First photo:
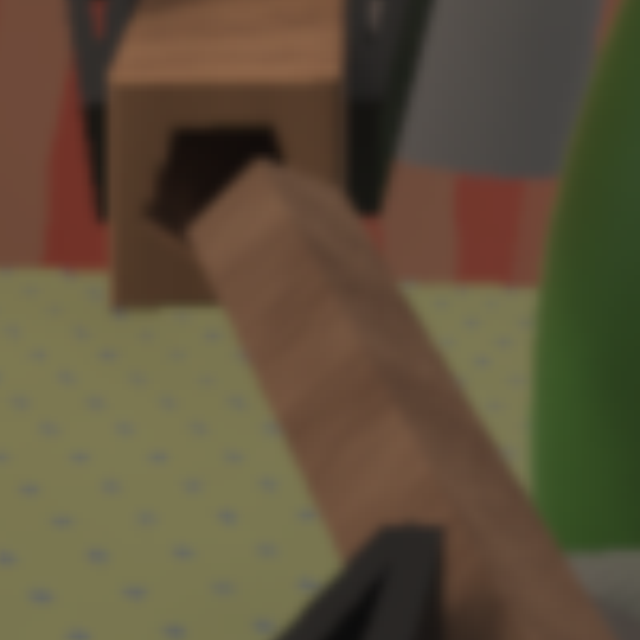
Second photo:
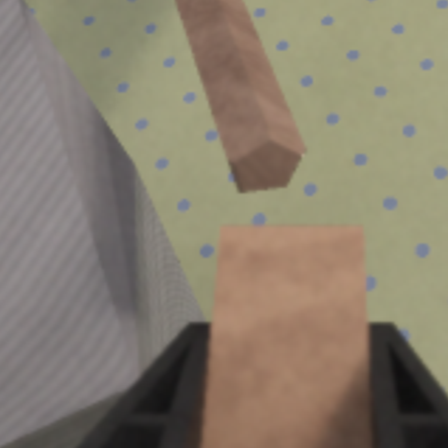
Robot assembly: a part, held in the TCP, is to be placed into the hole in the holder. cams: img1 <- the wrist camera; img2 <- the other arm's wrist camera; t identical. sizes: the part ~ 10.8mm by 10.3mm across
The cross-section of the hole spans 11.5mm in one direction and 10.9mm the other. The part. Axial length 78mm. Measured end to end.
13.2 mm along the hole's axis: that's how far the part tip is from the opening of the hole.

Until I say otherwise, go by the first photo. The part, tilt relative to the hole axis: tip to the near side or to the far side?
Near side
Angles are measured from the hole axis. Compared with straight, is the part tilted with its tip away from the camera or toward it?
It's tilted with its tip toward the camera.
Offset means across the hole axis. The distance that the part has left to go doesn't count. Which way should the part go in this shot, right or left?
It should go left.
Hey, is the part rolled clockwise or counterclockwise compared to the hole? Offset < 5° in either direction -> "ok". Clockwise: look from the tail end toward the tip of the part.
Clockwise
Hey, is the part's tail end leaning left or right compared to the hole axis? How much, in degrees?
18° right
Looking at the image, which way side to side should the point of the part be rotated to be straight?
Right
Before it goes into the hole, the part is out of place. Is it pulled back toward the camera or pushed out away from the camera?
Pulled back
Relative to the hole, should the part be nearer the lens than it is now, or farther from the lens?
Farther
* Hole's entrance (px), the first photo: (223, 193)
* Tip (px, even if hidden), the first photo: (264, 227)
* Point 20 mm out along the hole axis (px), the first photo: (203, 290)
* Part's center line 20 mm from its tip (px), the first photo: (345, 378)
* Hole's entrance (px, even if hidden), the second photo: (293, 264)
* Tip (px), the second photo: (267, 167)
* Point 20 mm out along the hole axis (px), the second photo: (296, 134)
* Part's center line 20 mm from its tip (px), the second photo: (233, 75)
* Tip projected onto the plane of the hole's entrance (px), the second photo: (263, 256)
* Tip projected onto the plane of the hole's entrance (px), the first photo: (273, 168)
